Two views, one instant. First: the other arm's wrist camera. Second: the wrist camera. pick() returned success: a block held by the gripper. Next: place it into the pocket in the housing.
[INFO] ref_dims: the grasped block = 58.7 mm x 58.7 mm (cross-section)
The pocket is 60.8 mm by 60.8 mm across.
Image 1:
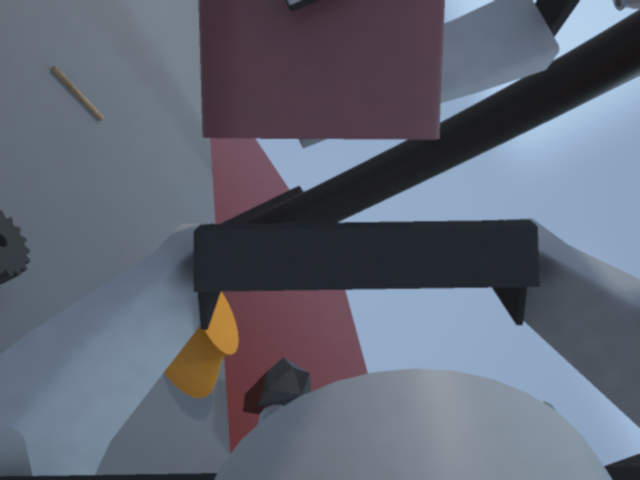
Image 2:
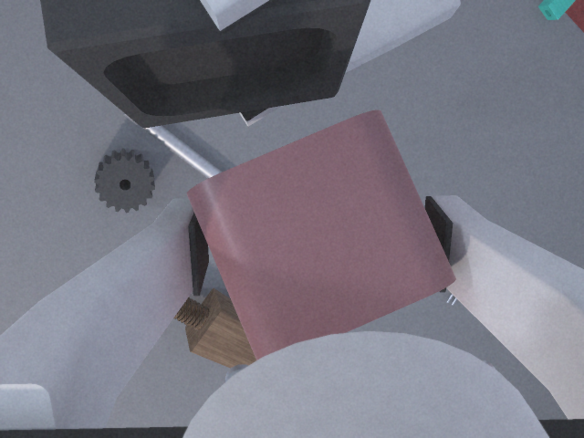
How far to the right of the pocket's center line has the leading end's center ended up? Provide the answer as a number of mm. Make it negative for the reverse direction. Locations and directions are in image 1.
-10.5
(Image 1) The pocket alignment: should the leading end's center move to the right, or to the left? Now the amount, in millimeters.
right, 10.5 mm
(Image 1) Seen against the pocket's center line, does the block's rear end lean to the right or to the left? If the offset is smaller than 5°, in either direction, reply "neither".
neither
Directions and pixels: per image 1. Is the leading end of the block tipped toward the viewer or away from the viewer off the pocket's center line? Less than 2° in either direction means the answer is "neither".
away
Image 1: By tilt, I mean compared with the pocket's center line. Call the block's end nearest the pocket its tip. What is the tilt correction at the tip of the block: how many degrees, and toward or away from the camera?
14° toward the camera
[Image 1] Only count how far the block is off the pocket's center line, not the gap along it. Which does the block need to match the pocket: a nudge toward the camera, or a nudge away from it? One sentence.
It needs a nudge away from the camera.
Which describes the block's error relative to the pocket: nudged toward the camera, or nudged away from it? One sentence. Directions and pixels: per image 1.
It's nudged toward the camera.
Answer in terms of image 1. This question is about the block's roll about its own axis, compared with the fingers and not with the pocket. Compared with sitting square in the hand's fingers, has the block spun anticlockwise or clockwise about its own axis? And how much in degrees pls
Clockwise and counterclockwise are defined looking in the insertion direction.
0°
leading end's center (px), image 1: [320, 136]
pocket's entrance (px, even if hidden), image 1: [358, 231]
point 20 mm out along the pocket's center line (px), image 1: [357, 164]
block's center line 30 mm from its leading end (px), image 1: [321, 23]
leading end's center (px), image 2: [284, 164]
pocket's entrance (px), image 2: [228, 79]
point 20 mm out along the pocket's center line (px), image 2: [239, 146]
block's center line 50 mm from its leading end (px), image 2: [349, 313]
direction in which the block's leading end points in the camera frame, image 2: [-0.40, -0.92, 0.06]
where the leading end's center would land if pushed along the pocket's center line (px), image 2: [270, 83]
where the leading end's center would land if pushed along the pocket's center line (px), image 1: [322, 229]
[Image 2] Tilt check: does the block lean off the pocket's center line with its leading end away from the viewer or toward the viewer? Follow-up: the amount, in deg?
away, 1°
